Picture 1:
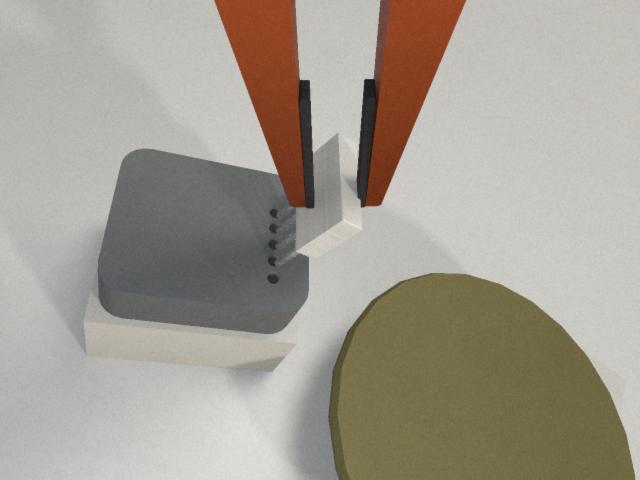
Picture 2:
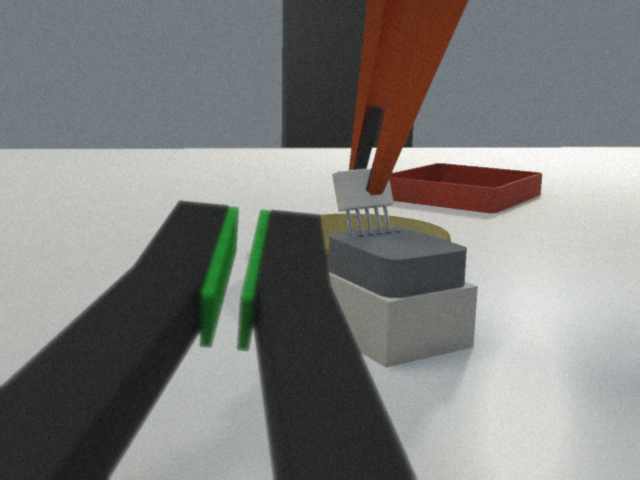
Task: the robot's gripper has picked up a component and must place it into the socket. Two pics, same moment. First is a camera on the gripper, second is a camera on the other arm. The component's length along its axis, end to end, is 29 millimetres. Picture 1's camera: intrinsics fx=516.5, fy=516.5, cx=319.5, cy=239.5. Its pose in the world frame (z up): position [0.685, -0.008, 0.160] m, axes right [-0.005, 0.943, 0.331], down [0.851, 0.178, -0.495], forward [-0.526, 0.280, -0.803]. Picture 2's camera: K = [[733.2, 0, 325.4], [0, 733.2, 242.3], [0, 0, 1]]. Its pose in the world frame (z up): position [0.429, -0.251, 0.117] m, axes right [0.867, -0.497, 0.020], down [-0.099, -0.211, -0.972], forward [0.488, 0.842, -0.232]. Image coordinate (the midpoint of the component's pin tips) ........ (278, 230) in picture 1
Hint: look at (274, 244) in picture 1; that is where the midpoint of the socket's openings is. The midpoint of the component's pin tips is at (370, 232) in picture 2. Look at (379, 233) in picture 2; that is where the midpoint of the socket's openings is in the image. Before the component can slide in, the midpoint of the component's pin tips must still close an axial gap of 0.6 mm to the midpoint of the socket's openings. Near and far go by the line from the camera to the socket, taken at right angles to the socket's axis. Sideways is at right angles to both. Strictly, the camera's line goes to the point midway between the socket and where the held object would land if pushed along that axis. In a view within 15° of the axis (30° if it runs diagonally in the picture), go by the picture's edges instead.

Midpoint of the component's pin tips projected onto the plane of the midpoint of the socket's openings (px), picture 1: (278, 232)
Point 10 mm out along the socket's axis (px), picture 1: (284, 224)
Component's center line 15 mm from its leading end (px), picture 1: (313, 205)

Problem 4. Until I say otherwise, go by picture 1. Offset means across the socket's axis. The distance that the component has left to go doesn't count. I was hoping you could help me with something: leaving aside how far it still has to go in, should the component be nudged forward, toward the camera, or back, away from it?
forward

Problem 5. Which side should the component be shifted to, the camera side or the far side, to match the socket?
The camera side, 4.0 mm.
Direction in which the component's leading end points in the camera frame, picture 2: [0.17, 0.98, -0.07]
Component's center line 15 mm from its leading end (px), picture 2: (365, 200)

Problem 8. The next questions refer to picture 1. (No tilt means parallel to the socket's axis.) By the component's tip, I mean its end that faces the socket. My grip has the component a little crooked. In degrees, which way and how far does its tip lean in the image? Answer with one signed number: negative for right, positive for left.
19°

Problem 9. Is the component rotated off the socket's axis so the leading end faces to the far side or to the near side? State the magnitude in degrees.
8 deg to the near side
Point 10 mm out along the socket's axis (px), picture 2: (379, 212)
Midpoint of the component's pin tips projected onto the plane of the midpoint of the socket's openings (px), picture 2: (370, 234)

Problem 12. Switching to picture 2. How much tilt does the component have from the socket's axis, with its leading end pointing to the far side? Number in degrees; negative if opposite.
-17

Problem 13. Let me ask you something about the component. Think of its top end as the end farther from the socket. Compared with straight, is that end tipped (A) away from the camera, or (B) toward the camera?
A

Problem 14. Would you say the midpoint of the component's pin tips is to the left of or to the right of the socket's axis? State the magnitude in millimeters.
3.8 mm left

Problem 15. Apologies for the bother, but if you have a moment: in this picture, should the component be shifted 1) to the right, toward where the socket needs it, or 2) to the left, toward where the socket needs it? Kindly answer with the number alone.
1

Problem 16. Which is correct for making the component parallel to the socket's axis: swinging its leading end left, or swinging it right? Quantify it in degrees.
12 deg left

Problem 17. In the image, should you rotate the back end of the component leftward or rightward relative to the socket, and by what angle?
Rightward, 12°
